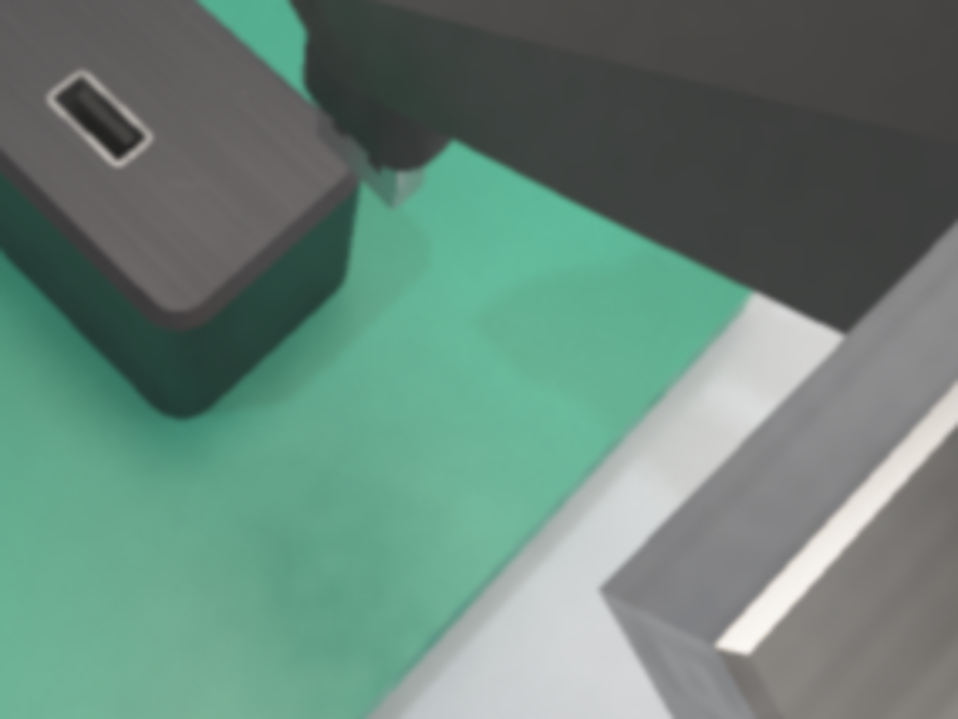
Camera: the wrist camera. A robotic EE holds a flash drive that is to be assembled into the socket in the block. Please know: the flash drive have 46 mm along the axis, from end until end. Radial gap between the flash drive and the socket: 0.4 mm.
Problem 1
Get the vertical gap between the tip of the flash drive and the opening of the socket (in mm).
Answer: 29.5 mm

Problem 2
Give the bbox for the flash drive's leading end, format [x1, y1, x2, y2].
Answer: [314, 110, 423, 212]

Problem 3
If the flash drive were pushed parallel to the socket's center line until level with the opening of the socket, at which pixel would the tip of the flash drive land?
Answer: (350, 275)

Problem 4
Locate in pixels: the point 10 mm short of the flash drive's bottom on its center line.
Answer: (376, 113)

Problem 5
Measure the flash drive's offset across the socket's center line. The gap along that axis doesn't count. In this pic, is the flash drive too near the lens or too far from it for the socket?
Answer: Too near

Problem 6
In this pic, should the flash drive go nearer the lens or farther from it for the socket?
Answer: Farther

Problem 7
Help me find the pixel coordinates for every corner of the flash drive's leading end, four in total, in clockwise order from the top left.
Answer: (314, 134), (346, 110), (423, 186), (392, 212)

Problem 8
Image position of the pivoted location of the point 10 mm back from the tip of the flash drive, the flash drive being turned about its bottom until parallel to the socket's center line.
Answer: (376, 113)

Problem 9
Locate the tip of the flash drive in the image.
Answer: (368, 160)

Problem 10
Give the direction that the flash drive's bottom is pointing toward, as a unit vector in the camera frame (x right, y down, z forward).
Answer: [-0.08, 0.55, 0.83]

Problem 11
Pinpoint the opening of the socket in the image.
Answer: (99, 118)
